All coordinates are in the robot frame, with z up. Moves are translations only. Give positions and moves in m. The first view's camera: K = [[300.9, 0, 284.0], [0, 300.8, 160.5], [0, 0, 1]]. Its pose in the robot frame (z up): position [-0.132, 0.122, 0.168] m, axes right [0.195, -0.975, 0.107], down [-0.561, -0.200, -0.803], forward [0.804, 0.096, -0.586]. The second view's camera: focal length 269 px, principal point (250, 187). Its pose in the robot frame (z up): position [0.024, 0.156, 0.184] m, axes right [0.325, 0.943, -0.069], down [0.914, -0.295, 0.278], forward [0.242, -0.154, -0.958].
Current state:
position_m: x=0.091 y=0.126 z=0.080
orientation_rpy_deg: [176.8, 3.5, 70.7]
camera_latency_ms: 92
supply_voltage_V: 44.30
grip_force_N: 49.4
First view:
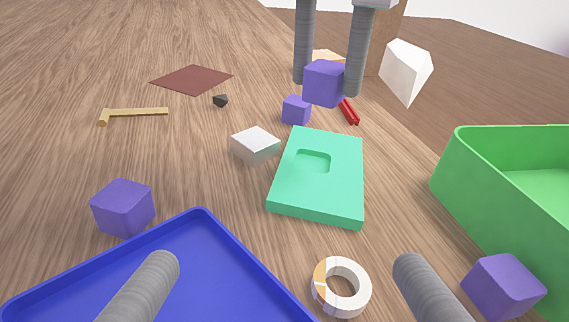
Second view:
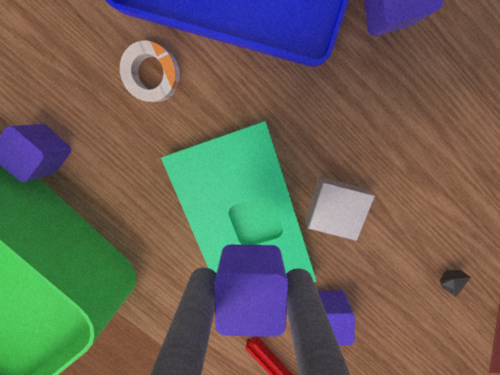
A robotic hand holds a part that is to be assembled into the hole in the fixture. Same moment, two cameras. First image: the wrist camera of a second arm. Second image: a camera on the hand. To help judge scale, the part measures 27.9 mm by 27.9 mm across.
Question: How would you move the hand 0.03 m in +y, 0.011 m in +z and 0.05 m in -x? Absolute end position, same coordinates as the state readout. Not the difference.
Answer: x=0.041 y=0.156 z=0.091
